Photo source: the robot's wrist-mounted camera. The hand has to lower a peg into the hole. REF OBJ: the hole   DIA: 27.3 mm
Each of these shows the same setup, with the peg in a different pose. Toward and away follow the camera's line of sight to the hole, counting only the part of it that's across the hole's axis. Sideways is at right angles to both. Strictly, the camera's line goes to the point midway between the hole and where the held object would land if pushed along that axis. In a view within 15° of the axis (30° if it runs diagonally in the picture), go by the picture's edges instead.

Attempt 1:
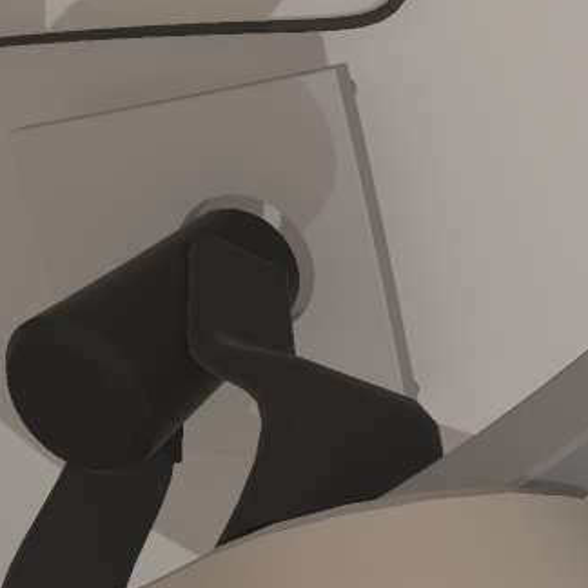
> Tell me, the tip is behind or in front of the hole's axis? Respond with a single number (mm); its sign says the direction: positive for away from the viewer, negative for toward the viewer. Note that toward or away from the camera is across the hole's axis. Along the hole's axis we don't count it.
0.0
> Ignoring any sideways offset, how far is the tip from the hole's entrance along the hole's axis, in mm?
0.2 mm

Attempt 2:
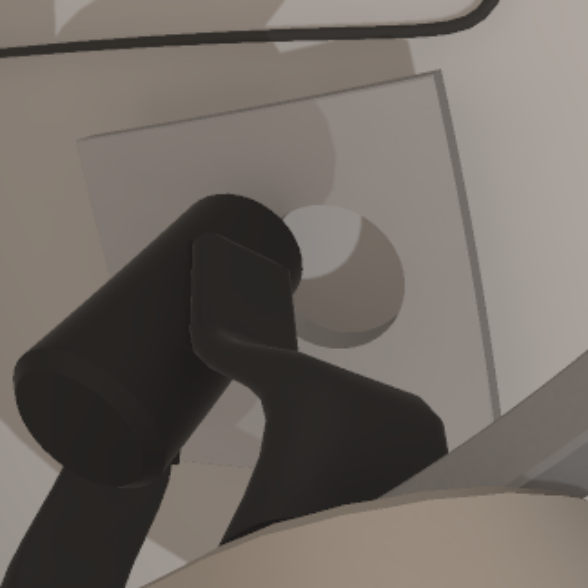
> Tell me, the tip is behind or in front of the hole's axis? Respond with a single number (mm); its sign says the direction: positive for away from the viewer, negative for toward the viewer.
6.9
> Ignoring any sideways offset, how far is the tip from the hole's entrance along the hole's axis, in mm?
2.8 mm

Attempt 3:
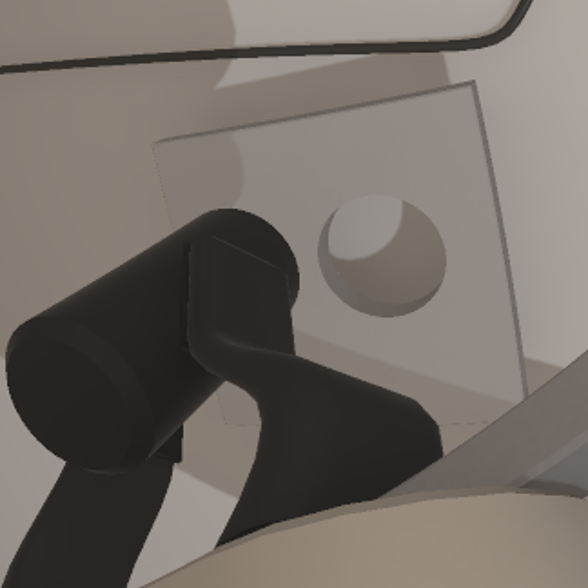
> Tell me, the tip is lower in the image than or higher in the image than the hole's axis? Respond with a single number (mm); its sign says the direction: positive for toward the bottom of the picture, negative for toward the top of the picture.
-6.3
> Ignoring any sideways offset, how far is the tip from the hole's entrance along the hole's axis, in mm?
27.7 mm
